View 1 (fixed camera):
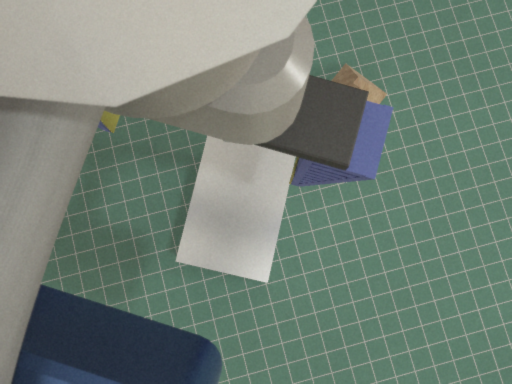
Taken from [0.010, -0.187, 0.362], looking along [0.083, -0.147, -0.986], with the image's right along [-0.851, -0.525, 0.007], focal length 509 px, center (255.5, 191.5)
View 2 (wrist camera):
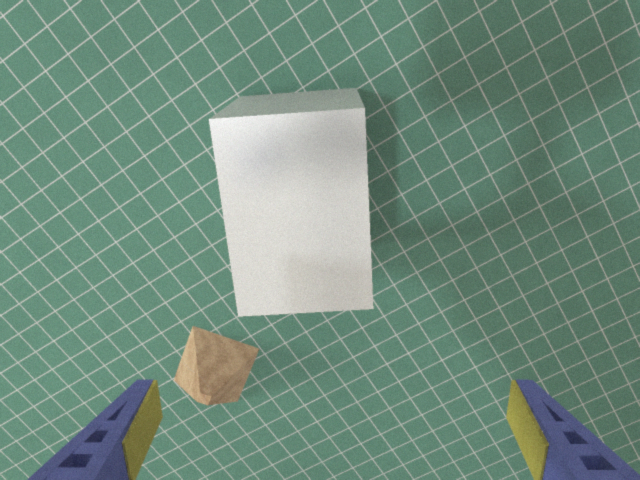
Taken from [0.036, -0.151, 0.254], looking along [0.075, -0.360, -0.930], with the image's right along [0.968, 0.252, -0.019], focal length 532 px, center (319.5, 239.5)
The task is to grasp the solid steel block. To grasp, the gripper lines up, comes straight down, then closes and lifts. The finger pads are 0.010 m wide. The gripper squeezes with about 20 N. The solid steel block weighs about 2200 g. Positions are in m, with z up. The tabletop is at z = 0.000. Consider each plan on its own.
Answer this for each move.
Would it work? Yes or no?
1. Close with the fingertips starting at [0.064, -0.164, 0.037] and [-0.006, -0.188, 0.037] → No
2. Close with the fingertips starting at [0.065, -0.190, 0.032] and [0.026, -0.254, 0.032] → No
